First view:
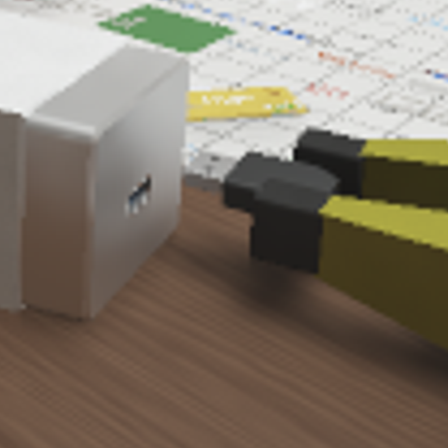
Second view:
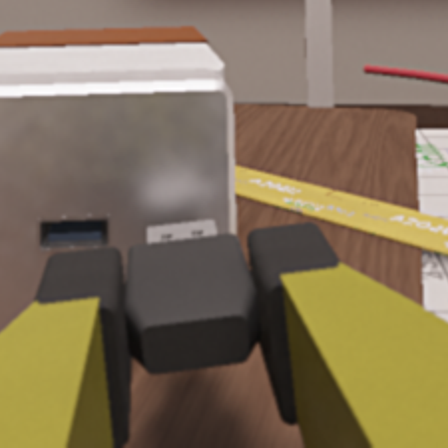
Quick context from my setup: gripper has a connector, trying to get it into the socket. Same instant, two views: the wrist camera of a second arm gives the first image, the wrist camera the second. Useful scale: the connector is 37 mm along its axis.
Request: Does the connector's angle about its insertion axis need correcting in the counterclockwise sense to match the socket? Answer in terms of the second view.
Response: No.

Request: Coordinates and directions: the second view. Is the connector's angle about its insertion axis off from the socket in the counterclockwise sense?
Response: Yes.

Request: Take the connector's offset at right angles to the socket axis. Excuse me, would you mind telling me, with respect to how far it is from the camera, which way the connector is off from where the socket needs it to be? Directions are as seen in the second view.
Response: Too near the camera

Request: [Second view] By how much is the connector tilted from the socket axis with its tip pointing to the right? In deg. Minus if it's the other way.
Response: 1

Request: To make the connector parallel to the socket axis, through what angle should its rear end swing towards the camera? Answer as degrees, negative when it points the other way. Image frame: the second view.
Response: 0

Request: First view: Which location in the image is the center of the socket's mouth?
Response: [139, 194]

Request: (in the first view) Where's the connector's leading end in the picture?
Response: [191, 166]

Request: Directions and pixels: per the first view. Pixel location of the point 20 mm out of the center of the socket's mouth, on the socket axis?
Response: [215, 213]

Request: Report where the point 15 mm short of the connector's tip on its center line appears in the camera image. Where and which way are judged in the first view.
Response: [245, 180]

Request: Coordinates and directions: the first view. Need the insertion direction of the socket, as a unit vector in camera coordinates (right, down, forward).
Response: [-0.93, -0.21, 0.31]

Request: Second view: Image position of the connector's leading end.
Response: [181, 235]

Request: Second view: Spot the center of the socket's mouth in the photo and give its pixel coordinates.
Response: [74, 233]

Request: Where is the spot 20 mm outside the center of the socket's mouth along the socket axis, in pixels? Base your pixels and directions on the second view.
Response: [64, 280]

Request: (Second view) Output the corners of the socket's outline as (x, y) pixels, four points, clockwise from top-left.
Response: [39, 221], [108, 218], [108, 245], [40, 248]

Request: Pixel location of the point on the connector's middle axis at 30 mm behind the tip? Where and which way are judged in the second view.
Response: [192, 316]

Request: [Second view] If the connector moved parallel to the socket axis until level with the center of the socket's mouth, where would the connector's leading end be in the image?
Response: [179, 224]

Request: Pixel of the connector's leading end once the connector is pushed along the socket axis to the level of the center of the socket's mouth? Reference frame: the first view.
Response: [170, 161]
